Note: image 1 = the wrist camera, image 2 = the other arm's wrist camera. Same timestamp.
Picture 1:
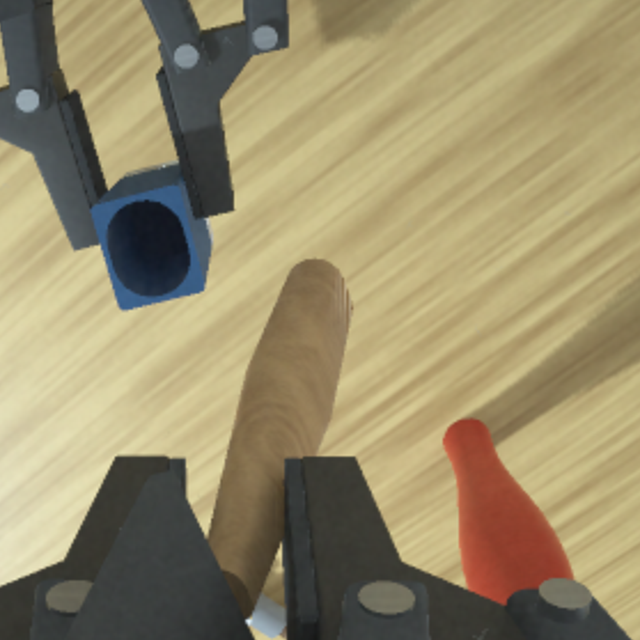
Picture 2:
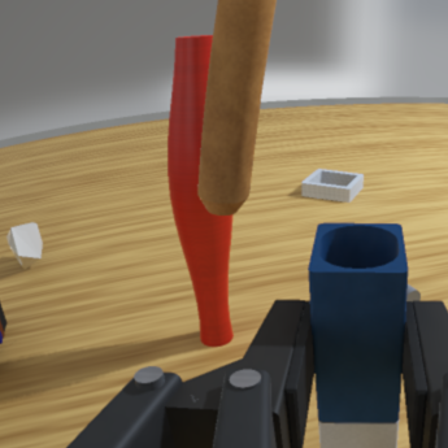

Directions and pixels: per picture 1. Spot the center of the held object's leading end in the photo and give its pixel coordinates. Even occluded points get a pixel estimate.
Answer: (321,290)
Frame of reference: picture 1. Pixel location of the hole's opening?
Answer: (148,249)
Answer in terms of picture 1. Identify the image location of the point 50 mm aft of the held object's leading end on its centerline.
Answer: (285,403)
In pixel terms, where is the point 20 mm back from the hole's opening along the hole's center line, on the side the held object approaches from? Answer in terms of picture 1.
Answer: (135,274)
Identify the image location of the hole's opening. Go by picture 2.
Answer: (359,245)
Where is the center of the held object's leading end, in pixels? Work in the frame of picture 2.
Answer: (223,207)
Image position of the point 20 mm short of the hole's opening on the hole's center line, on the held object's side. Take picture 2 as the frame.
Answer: (359,141)
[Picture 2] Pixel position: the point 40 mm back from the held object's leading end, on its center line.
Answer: (244,23)
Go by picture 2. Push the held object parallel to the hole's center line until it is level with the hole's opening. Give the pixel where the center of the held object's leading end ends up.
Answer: (224,216)
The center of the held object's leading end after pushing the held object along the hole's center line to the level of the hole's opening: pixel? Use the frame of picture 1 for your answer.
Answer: (320,287)
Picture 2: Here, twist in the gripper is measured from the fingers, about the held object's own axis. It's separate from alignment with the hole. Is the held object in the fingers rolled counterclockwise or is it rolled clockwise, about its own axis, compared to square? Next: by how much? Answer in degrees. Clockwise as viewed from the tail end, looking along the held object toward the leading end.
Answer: Counterclockwise, 22°
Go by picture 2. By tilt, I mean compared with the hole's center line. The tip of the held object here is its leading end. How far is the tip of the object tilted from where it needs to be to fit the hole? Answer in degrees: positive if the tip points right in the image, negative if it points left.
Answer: -10°
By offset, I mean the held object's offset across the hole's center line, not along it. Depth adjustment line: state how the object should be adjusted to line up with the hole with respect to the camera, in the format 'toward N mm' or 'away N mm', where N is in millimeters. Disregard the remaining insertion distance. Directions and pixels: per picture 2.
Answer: toward 19.9 mm
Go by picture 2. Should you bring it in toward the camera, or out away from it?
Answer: In toward the camera
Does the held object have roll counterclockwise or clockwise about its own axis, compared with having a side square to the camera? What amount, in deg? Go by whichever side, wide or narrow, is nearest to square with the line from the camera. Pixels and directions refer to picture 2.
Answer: Clockwise, 5°
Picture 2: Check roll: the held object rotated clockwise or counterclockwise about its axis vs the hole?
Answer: Counterclockwise
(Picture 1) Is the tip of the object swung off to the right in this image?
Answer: Yes.
